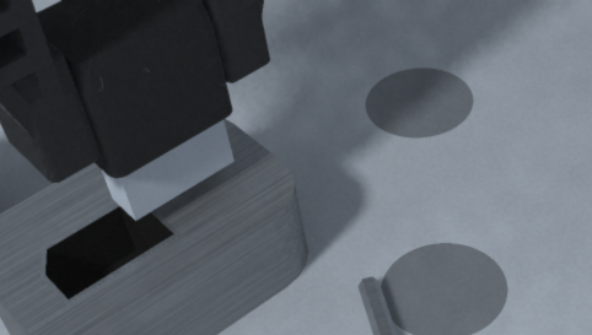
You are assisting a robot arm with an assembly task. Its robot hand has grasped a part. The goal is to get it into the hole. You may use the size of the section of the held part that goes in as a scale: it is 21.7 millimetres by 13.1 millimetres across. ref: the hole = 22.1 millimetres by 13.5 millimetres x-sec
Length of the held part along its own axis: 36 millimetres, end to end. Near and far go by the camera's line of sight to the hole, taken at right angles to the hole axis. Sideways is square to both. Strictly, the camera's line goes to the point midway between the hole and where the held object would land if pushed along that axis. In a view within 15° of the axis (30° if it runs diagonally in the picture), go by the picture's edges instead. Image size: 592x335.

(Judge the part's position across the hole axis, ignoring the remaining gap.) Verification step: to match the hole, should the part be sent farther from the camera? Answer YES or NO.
NO

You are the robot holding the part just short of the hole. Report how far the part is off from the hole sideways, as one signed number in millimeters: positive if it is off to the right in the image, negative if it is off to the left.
+15.2 mm

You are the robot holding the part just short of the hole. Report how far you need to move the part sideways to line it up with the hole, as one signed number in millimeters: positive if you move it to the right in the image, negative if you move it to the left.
-15.2 mm
